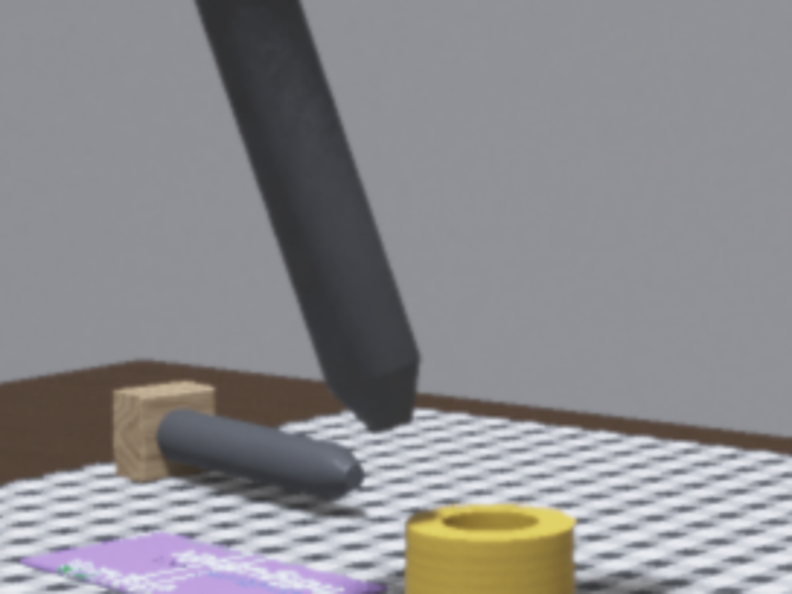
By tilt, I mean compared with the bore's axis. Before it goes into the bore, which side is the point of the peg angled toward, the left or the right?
It's angled toward the right.
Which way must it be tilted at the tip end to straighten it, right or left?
left
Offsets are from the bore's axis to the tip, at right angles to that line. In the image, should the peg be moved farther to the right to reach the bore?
Yes
